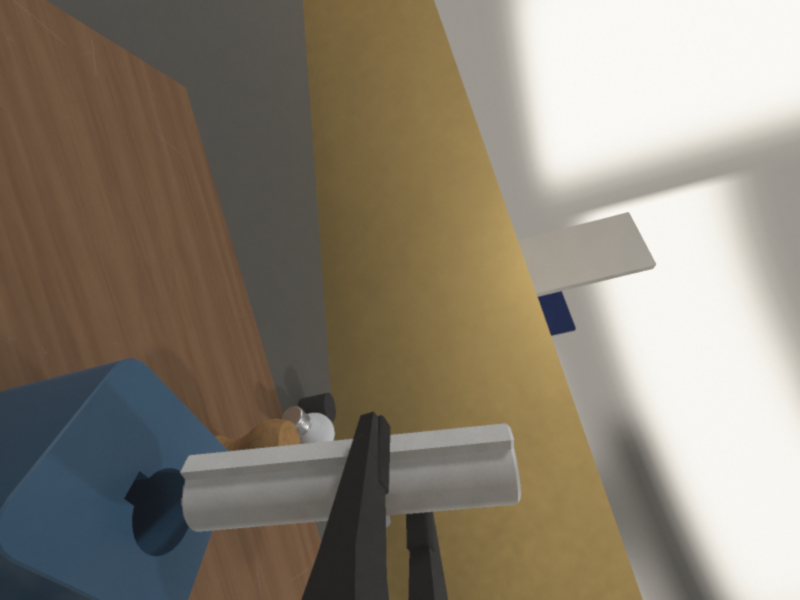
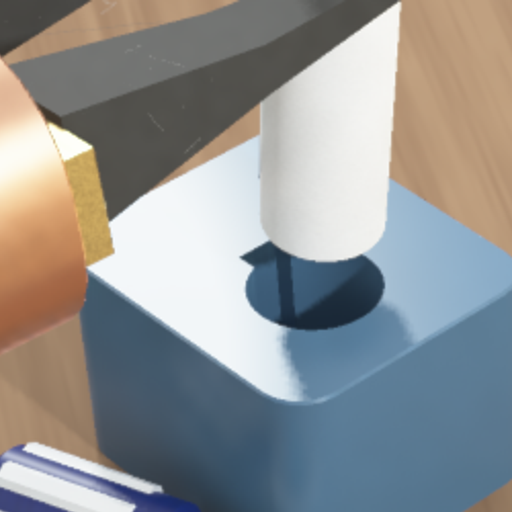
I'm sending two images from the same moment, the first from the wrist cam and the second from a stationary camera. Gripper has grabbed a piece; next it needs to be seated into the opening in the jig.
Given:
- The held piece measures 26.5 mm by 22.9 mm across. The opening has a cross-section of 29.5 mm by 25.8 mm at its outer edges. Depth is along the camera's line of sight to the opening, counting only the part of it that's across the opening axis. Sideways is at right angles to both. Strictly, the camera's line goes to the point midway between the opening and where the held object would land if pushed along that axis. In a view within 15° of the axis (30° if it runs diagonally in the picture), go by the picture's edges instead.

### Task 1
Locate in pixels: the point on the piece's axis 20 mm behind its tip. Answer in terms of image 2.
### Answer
[326, 139]
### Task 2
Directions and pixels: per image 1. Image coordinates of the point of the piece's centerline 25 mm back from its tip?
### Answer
[274, 484]
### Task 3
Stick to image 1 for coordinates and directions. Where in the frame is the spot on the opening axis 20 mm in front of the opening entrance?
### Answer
[219, 500]
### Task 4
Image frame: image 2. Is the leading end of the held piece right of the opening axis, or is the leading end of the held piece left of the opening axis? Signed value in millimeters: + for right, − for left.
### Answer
2
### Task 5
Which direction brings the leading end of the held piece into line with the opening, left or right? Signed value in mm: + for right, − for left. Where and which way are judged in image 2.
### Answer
-2
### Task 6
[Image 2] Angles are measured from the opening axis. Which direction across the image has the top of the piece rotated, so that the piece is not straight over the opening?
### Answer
Right
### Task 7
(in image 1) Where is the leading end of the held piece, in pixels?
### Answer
[202, 491]
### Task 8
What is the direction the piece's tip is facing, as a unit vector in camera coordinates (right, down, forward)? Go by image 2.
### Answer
[-0.15, 0.64, 0.76]
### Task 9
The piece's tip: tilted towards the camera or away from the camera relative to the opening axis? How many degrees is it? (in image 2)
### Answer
6° away
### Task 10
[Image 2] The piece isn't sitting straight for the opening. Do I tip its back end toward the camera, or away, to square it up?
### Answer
Away
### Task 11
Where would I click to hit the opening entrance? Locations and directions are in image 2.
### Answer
[315, 286]
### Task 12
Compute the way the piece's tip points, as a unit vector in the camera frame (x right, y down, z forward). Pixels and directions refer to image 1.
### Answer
[-0.99, 0.13, 0.08]
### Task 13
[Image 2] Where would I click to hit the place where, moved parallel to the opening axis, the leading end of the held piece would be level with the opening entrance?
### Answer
[326, 276]
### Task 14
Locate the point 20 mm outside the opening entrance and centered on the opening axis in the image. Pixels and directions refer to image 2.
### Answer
[308, 199]
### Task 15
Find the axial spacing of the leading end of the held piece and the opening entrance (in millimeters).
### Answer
13
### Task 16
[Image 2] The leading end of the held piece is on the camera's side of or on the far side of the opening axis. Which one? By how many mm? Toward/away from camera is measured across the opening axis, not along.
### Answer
3 mm to the far side
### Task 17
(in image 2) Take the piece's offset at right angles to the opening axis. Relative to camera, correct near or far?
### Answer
Near
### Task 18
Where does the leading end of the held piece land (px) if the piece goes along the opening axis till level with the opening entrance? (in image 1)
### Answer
[169, 497]
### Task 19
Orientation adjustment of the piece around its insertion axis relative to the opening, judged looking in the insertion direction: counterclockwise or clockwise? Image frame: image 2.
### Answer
counterclockwise
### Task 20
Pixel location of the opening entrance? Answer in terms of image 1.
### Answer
[165, 509]
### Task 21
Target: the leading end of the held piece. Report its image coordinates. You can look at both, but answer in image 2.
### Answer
[322, 221]
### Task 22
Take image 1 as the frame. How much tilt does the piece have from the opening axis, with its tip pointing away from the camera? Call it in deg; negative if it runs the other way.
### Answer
-7
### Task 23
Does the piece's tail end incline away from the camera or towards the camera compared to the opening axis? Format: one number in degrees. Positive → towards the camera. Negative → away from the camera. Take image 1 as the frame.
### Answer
-7
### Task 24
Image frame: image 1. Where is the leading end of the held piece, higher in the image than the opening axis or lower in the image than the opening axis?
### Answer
higher
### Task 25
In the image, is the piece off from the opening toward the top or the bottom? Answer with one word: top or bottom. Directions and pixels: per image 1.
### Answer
top
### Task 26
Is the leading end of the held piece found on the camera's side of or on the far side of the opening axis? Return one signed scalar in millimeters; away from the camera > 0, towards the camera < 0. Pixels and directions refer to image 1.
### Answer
1
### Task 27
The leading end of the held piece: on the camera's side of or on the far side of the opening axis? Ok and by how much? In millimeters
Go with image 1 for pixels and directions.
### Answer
1 mm to the far side
